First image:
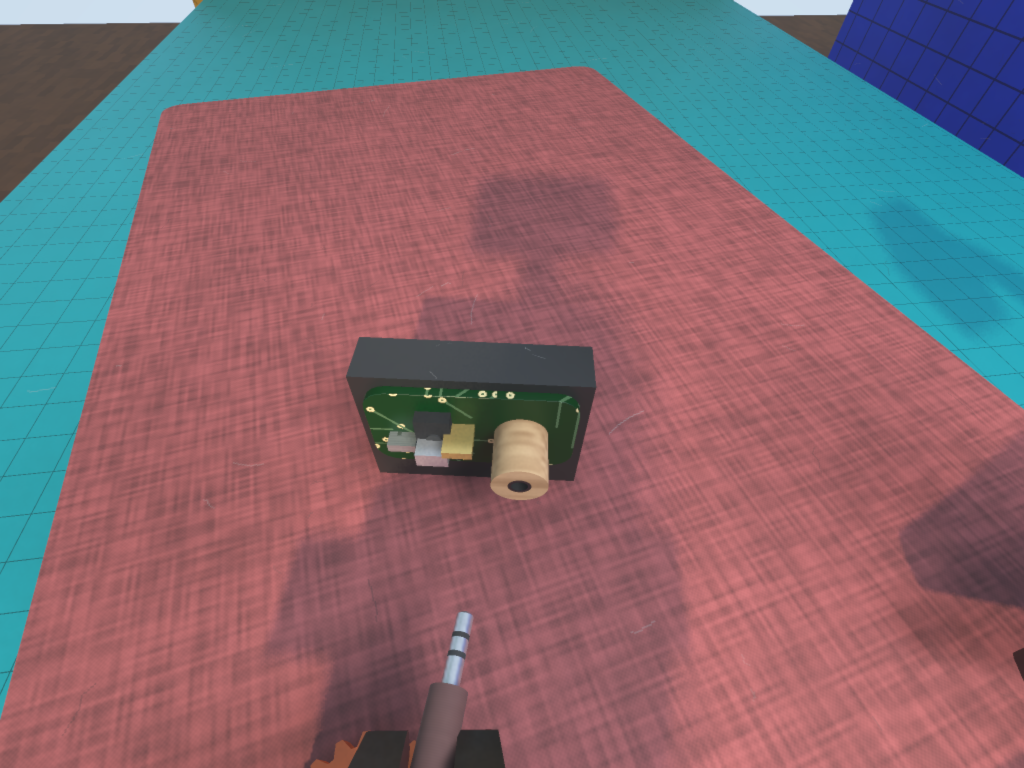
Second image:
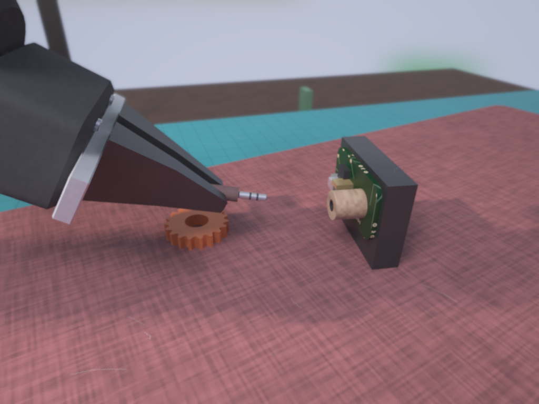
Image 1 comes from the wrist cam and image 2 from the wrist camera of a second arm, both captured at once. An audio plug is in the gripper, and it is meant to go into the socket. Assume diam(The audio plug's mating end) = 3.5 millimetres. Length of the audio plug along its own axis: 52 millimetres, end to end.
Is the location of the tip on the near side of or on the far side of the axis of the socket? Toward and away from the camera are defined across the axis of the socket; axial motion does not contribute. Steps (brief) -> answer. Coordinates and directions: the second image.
The second image: tip at (266, 198), socket at (331, 205)
The first image: tip at (465, 613), socket at (519, 486)
Let g be the gap along the axis, d the offset away from the second image's camera, and s the offset downward in the second image
s ≈ -5.7 mm
In the second image it looks 30.9 mm out along the axis: 0.95 g + 0.31 d + 0.01 s = 30.9
In the first image it looks -10.2 mm across the axis (right is positive): -0.87 d + 0.49 s = -10.2
Solving: g = 29.8 mm, d = 8.5 mm
Answer: far side

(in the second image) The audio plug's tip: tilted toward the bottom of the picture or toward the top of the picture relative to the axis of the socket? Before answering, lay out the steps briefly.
Tip at (266, 198)
10 mm back along its center line: (246, 195)
If it were straight, that would be at (246, 199)
The difference has a component of 3.7 px toward the top of the picture
At about 2.06 px/mm, that's 3.7 / 2.06 = 1.8 mm
Its rear end leans asin(1.8 / 10) = 10° that way, so its tip points toward the bottom of the picture
Answer: down

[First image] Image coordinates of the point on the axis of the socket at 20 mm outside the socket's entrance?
(516, 568)

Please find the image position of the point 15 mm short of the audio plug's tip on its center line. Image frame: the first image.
(447, 696)

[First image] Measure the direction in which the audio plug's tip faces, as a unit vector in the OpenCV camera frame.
[0.15, -0.65, 0.74]

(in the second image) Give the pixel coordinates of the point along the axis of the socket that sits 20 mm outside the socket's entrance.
(290, 208)

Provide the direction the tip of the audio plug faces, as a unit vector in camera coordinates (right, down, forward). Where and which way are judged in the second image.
[0.99, 0.12, 0.12]

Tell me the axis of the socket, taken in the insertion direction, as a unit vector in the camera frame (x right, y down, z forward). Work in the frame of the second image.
[0.99, -0.07, 0.14]

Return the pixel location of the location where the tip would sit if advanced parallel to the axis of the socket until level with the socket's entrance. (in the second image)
(325, 194)

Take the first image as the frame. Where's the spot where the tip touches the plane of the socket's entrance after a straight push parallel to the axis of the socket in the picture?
(477, 483)

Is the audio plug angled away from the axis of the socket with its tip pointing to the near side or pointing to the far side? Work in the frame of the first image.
far side
